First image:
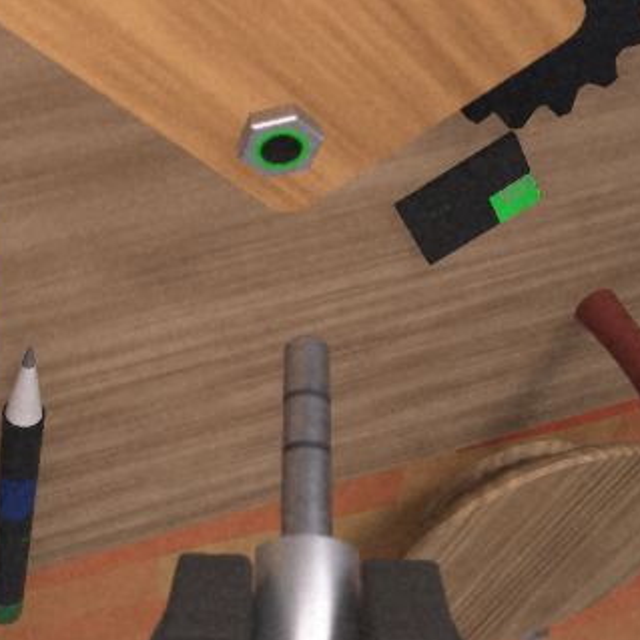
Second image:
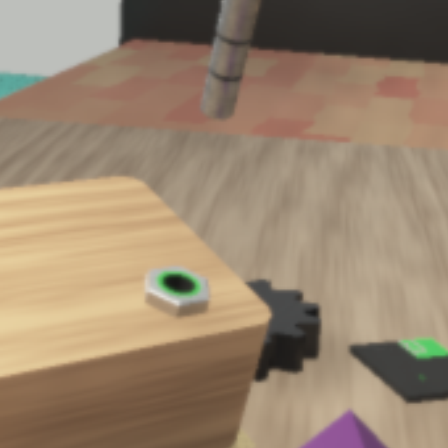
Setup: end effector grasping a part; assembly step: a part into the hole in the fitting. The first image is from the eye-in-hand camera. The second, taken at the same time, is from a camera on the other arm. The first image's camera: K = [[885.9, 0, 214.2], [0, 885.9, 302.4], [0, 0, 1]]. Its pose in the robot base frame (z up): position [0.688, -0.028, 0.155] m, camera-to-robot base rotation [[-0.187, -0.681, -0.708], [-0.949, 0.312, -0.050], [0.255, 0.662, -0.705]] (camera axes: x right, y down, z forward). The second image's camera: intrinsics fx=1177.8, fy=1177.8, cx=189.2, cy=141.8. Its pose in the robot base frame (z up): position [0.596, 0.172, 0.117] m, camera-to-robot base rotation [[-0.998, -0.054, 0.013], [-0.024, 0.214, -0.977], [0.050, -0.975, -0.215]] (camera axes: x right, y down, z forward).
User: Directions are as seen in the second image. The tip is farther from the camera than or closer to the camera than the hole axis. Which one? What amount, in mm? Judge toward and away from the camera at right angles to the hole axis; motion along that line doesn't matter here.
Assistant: Closer, 0.5 mm

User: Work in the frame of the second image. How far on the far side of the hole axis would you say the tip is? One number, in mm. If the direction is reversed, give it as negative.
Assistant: -0.5

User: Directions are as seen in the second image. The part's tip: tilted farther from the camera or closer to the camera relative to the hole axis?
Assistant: Farther
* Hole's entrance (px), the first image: x=281, y=149
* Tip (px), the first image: x=306, y=343
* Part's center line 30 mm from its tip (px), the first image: x=306, y=553
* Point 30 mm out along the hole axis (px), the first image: x=303, y=296
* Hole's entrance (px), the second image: x=178, y=283
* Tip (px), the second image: x=216, y=114
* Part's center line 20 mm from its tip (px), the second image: x=237, y=19
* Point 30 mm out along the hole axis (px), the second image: x=209, y=152
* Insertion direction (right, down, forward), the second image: [-0.20, 0.88, 0.43]
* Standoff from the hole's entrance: 38.3 mm
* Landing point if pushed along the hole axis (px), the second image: x=177, y=284
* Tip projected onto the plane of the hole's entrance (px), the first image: x=278, y=148
